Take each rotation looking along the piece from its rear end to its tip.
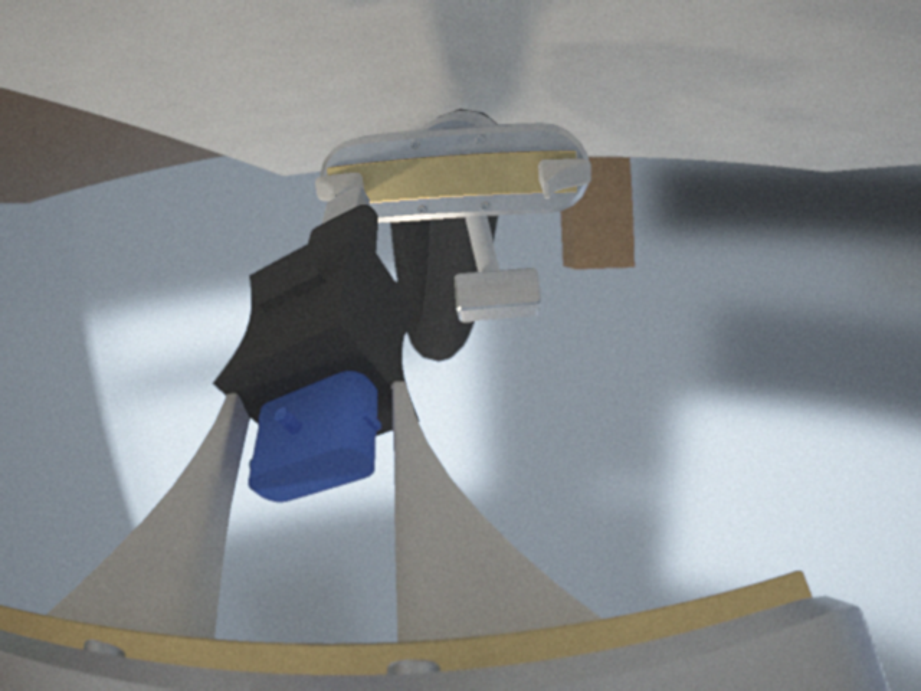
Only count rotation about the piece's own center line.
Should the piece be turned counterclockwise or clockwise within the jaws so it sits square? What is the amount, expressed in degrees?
23° clockwise
